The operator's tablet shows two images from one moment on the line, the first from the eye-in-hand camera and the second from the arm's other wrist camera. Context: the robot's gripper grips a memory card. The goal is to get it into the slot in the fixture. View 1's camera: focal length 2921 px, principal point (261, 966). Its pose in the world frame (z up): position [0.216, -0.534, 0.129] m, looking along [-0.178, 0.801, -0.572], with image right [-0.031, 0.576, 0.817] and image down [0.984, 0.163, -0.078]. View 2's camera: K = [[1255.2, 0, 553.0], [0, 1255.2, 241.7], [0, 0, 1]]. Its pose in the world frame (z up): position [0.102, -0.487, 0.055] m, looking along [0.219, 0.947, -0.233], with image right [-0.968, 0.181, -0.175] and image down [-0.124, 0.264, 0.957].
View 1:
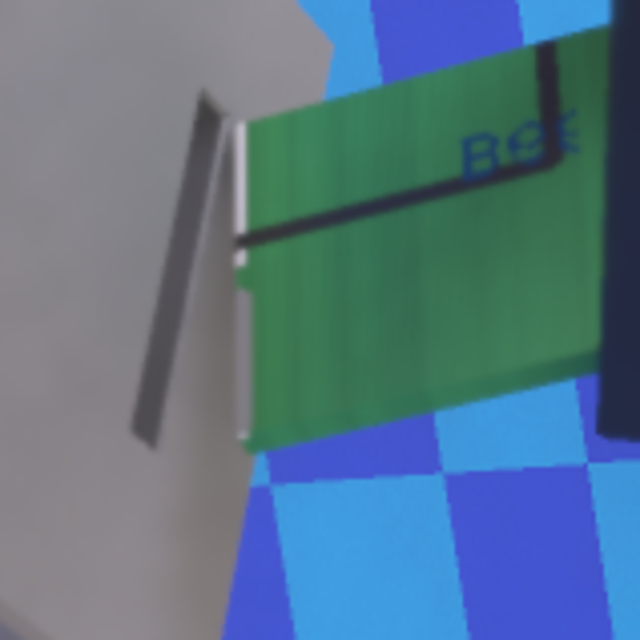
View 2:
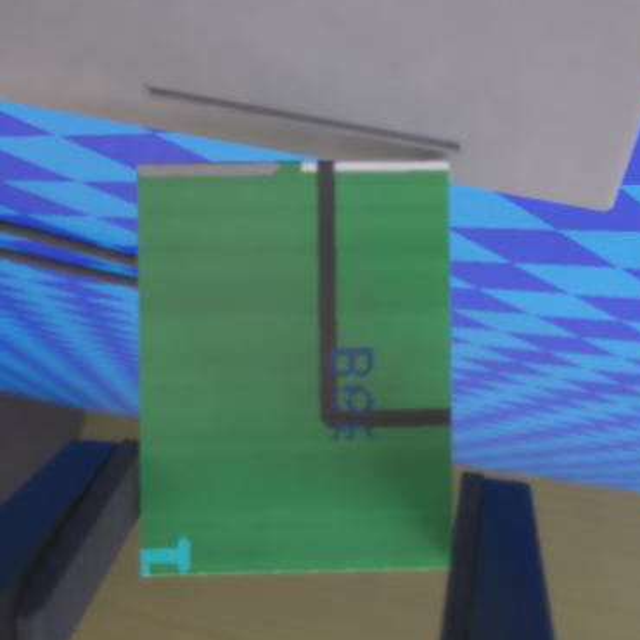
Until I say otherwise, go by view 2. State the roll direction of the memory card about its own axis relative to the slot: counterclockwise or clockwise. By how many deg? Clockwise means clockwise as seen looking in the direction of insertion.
clockwise, 1 degree
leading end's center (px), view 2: (295, 161)
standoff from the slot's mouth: 0.003 m
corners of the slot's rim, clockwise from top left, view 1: (203, 91), (226, 116), (158, 452), (133, 429)
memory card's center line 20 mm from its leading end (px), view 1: (558, 205)
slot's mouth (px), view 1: (181, 268)
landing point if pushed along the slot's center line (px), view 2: (302, 130)
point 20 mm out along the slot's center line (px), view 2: (240, 375)

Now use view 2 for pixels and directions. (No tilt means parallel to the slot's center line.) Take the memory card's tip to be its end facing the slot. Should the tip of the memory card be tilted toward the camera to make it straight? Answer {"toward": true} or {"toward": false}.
{"toward": false}

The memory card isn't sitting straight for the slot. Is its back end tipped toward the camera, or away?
Away

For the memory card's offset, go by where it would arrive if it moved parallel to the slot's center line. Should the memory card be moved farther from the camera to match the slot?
No

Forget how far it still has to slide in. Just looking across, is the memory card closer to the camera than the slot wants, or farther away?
farther away
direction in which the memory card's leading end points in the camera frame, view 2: [-0.01, -1.00, 0.00]
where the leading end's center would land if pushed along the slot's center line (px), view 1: (205, 295)

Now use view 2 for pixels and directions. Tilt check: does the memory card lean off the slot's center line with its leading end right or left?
left
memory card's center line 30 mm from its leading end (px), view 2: (300, 544)
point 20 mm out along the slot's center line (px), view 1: (463, 193)
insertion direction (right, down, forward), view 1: [-0.82, 0.08, 0.57]
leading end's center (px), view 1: (240, 286)
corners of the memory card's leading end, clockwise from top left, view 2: (136, 162), (448, 159), (449, 161), (144, 164)
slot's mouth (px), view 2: (300, 120)

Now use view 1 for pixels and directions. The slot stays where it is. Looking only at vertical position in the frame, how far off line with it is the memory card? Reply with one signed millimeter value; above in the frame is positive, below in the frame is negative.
-2 mm

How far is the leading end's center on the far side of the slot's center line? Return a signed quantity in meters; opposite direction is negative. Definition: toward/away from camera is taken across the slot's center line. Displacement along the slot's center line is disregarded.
0.002

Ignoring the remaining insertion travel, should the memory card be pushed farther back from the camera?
No.
